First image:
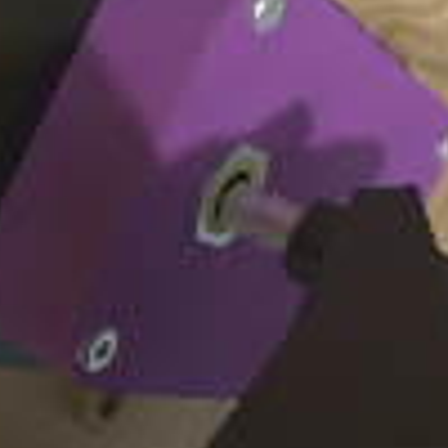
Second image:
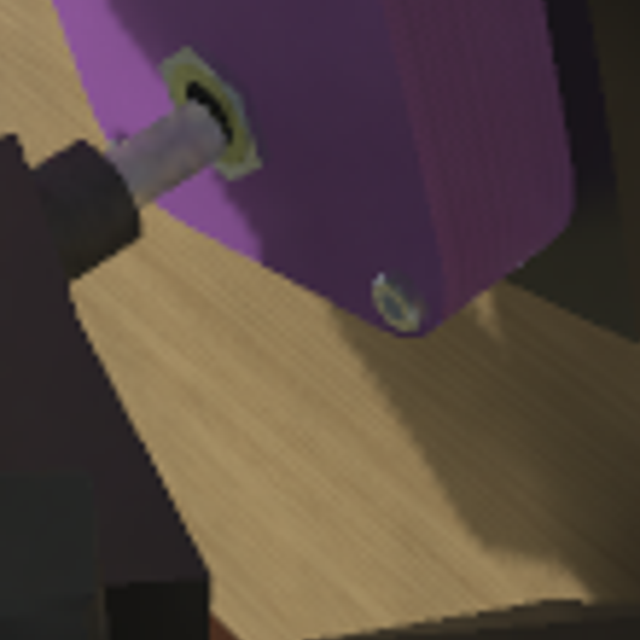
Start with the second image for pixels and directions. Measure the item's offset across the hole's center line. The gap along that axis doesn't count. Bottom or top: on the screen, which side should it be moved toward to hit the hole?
top
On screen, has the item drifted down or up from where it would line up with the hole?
Down
